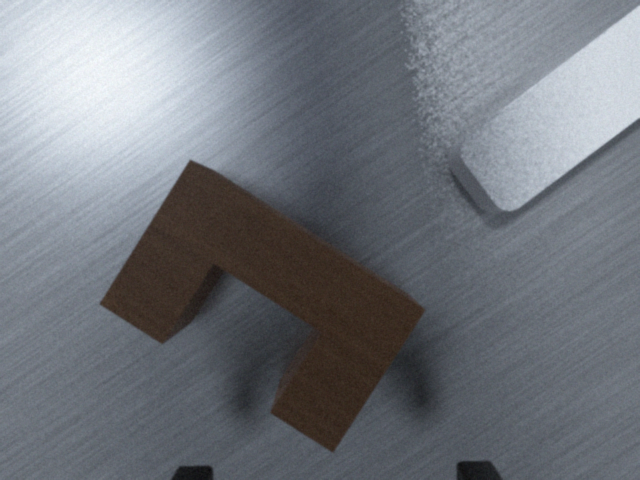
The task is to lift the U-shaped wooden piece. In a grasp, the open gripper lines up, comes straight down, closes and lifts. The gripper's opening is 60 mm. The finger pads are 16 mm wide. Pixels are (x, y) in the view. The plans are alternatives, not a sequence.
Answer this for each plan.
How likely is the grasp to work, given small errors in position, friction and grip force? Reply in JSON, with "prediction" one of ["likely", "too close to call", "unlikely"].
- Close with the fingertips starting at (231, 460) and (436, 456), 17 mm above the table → {"prediction": "unlikely"}
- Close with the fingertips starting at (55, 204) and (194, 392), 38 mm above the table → {"prediction": "unlikely"}
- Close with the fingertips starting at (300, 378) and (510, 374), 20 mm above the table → {"prediction": "unlikely"}
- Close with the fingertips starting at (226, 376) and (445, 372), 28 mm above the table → {"prediction": "likely"}
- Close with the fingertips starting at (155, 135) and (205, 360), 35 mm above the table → {"prediction": "too close to call"}
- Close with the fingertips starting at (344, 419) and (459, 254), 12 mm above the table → {"prediction": "unlikely"}
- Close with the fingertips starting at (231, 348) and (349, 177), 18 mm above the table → {"prediction": "likely"}
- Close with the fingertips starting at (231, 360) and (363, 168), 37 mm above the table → {"prediction": "unlikely"}
